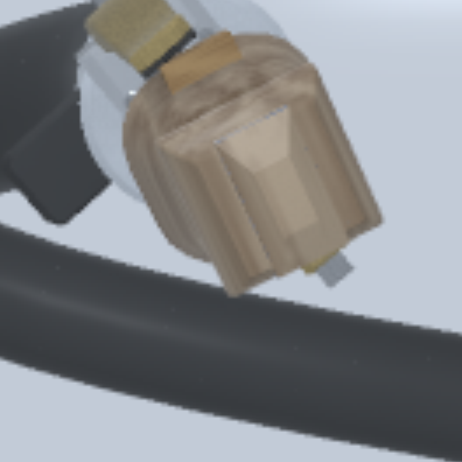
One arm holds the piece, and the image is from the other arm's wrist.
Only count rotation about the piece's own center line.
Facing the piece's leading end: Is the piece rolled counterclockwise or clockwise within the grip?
clockwise
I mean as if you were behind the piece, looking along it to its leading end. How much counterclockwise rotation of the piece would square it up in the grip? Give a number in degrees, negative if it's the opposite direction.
-14
